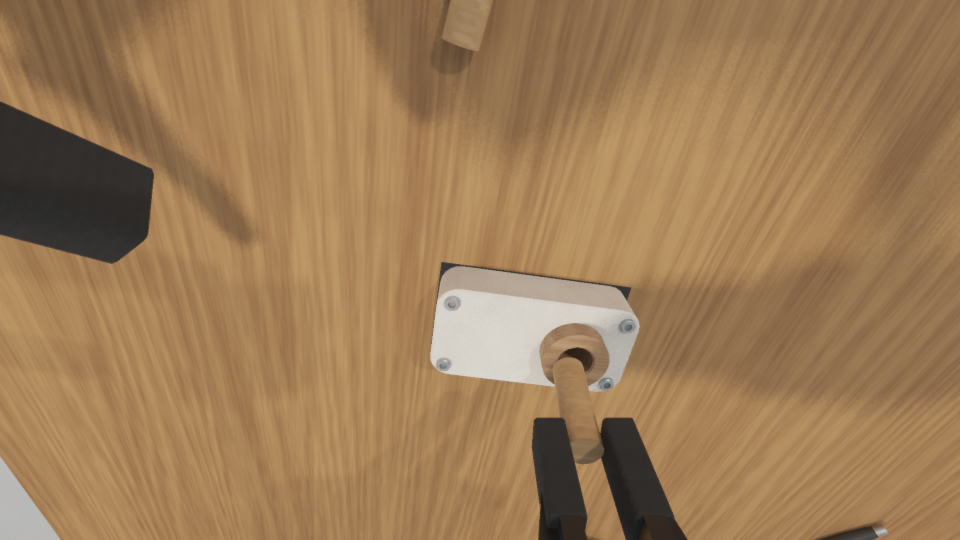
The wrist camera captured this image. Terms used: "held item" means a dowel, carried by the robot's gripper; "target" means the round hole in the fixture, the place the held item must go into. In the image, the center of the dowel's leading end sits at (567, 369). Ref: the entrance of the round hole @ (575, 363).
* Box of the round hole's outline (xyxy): [558, 348, 593, 376]
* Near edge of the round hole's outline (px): (571, 349)
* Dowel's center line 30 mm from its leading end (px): (581, 434)
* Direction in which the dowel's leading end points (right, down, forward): [0.04, -0.48, 0.88]
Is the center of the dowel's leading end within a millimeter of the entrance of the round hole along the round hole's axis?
Yes
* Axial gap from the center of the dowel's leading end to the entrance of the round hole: 0 mm
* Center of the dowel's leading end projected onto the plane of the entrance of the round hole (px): (567, 368)
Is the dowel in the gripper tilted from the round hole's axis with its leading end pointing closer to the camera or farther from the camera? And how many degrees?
Closer, 0.9 deg
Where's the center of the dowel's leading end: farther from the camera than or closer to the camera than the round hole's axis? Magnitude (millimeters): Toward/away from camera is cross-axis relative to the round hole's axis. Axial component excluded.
Farther, 2 mm
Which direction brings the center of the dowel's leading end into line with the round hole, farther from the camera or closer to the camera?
Closer
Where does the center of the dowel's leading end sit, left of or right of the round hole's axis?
Left
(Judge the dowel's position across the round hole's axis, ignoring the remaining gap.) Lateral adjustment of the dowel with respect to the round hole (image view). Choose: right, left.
Right
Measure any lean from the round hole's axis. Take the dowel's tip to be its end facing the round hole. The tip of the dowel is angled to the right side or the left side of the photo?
It is angled to the right side.
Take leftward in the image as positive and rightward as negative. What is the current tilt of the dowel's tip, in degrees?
-2.9°
